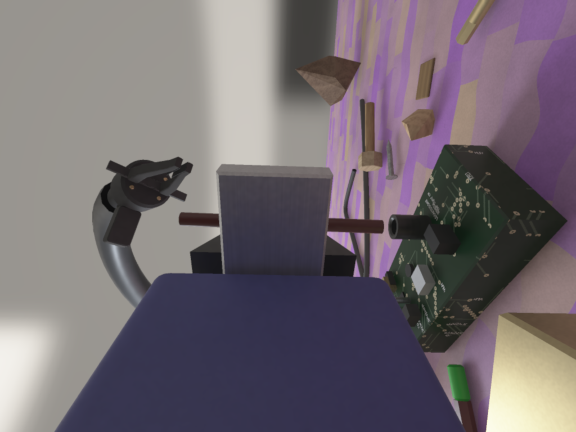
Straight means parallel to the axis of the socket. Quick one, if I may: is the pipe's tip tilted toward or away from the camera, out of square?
Toward

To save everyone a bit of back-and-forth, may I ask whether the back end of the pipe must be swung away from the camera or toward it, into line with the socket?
Toward

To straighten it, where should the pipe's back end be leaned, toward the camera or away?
It should be leaned toward the camera.
